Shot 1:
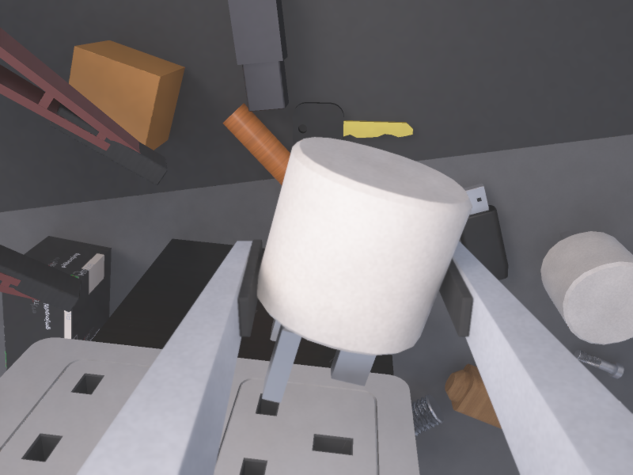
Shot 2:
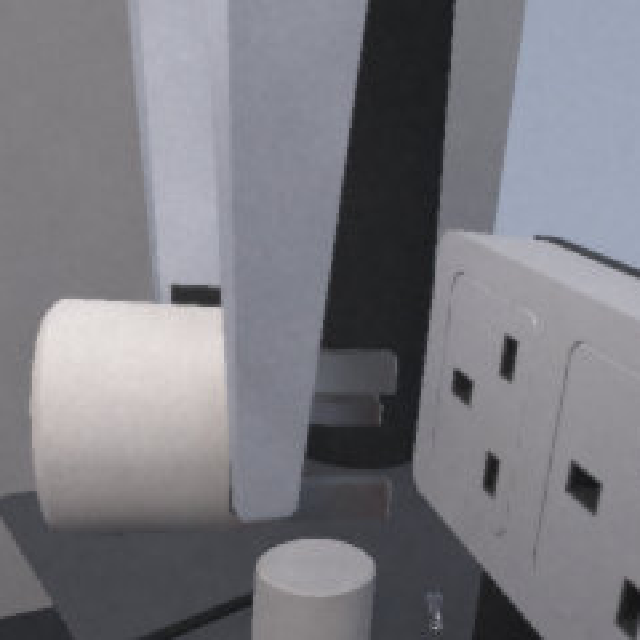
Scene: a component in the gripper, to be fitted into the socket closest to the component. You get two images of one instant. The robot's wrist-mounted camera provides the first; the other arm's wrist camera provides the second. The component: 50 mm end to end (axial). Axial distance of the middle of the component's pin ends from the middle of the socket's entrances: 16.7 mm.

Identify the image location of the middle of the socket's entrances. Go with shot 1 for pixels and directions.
(301, 440)

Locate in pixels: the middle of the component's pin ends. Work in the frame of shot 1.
(315, 371)

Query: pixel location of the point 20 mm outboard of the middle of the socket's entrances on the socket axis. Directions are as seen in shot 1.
(307, 370)

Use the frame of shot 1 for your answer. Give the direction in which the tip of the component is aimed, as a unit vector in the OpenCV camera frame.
[-0.27, 0.90, 0.35]

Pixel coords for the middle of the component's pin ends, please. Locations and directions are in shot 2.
(384, 420)

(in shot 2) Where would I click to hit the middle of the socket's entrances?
(477, 399)

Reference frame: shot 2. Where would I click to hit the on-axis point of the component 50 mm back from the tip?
(58, 416)

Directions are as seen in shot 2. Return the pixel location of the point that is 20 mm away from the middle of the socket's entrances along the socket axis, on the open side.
(372, 400)

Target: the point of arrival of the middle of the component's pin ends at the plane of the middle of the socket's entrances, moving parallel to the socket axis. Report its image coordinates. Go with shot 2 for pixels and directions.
(470, 418)

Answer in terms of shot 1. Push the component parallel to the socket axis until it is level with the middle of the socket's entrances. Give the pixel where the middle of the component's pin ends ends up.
(310, 428)

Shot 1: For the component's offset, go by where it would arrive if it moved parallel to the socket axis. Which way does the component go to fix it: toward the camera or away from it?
Toward the camera, 4 mm.

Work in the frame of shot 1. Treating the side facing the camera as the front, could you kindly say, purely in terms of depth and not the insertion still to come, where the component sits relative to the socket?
Behind it

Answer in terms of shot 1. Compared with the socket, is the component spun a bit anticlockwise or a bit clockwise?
anticlockwise

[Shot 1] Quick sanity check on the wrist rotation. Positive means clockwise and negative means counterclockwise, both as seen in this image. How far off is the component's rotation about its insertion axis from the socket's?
-4°

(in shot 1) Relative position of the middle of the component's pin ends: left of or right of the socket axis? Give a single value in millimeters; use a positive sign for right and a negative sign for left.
2

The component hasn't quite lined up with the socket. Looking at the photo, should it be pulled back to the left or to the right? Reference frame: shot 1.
It should be pulled back to the left.

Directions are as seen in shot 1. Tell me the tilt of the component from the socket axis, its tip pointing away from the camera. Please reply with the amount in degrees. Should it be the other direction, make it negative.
-2

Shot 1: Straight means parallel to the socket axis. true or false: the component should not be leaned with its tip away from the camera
false

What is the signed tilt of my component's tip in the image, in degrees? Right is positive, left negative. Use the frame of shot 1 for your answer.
-11°

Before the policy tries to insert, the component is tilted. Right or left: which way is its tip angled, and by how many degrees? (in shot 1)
Left, 11 degrees

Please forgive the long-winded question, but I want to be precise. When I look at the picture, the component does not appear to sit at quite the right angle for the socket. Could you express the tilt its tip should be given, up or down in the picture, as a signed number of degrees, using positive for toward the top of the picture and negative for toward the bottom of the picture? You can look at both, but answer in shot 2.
+2°

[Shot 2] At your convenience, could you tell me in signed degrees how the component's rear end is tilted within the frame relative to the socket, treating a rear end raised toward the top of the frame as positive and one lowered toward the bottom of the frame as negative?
+2°
